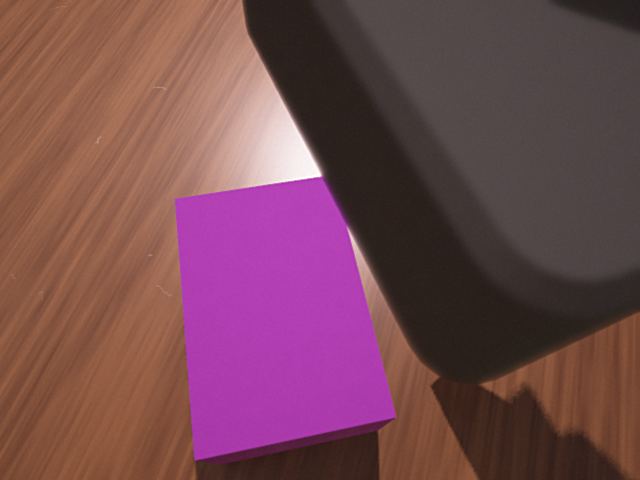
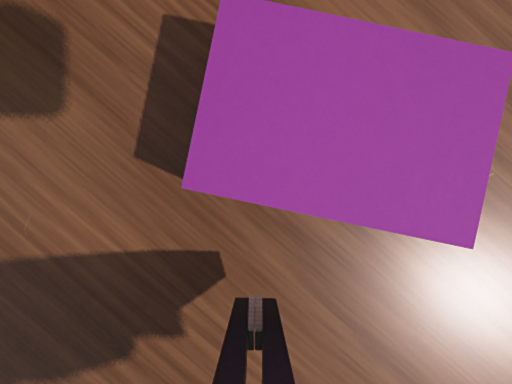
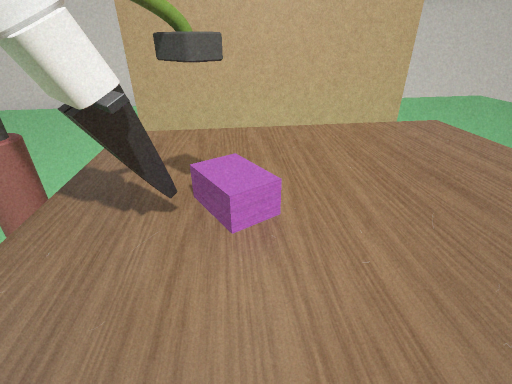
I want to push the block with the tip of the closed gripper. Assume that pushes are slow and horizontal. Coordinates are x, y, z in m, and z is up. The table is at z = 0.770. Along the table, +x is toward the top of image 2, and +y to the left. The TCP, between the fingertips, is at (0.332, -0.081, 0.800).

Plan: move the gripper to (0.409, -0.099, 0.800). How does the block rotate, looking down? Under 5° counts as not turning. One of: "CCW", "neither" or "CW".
CW
